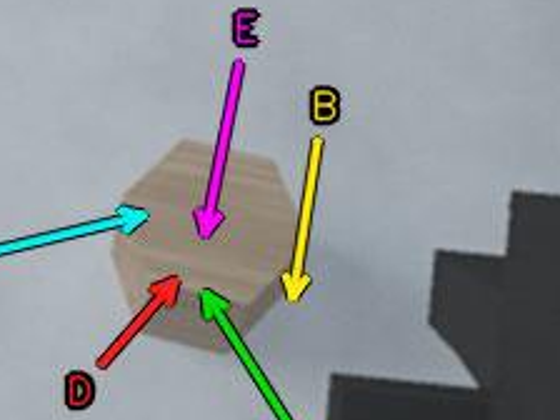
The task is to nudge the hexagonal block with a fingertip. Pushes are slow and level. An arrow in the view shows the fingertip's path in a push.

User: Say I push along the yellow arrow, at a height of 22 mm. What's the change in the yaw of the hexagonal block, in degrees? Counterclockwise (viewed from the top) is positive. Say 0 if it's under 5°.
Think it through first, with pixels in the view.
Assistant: The push goes from (317, 140) to (292, 297).
In the view, it goes mostly down.
The center of mass is at (204, 247). Projected to the push's height, it's at (208, 238).
The push's line passes right of the center of mass.
Pushing down, right of the center of mass, turns it clockwise.
Answer: -27
